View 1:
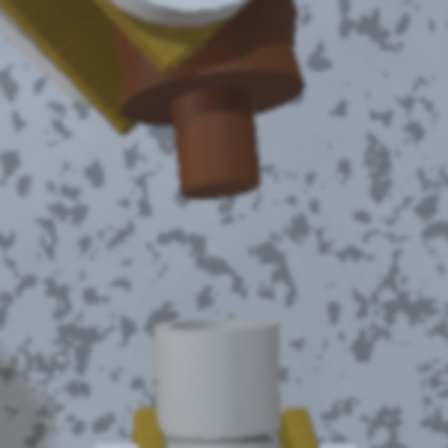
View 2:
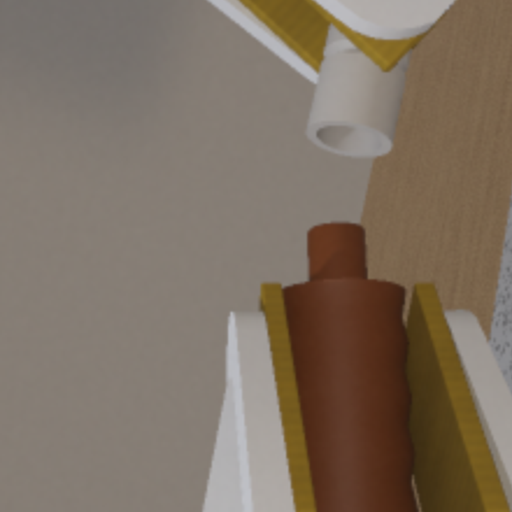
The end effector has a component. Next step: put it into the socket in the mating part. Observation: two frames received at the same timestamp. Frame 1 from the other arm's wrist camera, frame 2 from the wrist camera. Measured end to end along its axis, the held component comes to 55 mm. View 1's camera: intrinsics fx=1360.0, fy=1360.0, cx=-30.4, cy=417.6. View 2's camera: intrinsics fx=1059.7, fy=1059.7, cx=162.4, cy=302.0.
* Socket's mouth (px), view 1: x=216, y=324
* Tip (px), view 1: x=220, y=190
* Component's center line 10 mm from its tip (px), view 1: x=209, y=72
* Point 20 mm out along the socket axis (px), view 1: x=209, y=78
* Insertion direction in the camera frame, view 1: [0.06, 0.98, 0.17]
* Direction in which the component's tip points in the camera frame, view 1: [0.08, 0.99, -0.07]
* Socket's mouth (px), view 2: x=348, y=139
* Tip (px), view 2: x=335, y=230
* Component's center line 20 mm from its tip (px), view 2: x=343, y=401
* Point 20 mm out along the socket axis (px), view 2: x=313, y=300
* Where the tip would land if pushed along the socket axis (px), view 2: x=354, y=144
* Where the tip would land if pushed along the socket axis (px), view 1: x=224, y=322
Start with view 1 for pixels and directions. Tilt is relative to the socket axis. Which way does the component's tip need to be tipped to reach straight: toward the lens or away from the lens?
Away from the lens, by 13.3°.
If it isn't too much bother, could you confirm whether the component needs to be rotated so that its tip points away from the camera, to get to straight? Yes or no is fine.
Yes
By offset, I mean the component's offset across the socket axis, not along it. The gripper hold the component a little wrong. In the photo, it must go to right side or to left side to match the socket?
Left side
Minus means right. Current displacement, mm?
-0.7 mm
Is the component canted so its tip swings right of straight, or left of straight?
Right
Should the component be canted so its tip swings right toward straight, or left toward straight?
Left
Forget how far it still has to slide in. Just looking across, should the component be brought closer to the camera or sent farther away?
closer
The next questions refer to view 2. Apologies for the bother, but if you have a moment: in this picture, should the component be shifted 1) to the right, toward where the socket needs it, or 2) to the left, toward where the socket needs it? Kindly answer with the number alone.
2
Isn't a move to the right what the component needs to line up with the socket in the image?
No
